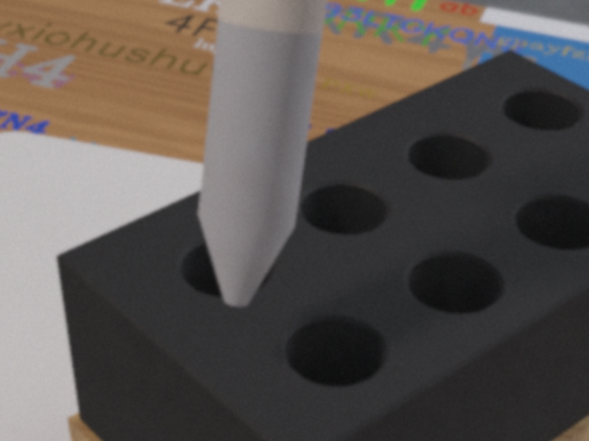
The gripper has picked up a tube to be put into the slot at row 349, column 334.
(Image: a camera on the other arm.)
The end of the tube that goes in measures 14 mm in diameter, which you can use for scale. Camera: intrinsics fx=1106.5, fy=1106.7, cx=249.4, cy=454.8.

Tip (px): [236, 302]
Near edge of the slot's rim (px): [334, 383]
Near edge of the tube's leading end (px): [236, 306]
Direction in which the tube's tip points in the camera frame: [-0.12, 0.89, 0.44]
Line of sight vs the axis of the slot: 48.1°
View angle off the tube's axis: 71.4°
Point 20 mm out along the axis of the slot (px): [344, 247]
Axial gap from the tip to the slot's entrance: 12.3 mm
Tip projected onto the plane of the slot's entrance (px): [235, 363]

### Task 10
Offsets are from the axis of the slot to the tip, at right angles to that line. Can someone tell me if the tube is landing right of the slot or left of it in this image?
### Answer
It's landing left of it.

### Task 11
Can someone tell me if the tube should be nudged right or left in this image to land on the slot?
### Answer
It should be nudged right.

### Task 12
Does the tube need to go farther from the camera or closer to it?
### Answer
Farther from the camera, by 4.3 mm.

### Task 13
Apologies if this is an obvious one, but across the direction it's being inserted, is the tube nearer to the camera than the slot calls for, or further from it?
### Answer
nearer

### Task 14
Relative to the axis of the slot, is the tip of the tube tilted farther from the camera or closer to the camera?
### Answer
Closer

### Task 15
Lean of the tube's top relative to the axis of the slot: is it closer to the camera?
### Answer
No

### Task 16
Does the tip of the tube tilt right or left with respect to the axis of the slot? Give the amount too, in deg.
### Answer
Left, 5.2°
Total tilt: 22.0°
